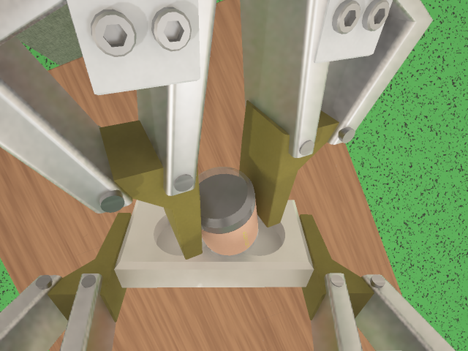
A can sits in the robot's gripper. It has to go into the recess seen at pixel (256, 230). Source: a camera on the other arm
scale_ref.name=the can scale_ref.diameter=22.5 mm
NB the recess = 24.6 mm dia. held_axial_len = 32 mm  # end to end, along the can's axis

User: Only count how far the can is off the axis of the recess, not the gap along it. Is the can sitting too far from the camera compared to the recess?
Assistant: No
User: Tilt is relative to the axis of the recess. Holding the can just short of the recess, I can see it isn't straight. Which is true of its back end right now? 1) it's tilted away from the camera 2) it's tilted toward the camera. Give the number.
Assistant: 2
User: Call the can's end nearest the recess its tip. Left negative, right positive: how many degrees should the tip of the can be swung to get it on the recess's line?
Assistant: -8°
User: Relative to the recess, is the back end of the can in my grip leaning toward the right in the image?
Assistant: No
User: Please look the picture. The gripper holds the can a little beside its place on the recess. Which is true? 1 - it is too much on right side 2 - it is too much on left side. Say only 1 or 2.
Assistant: 2
